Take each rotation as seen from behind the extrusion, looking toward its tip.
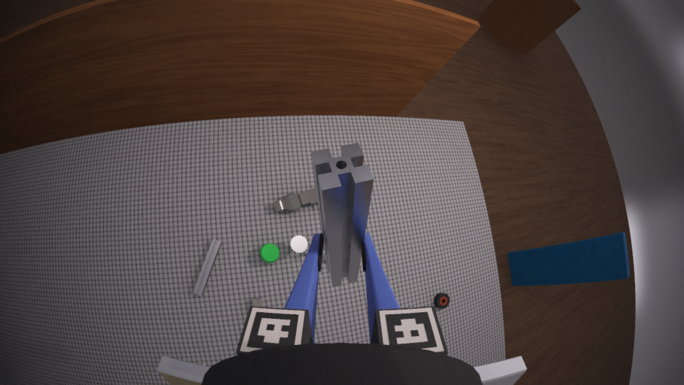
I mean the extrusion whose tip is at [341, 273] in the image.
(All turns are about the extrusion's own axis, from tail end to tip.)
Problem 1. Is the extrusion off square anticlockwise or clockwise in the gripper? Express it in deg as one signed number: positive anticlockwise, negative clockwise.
15
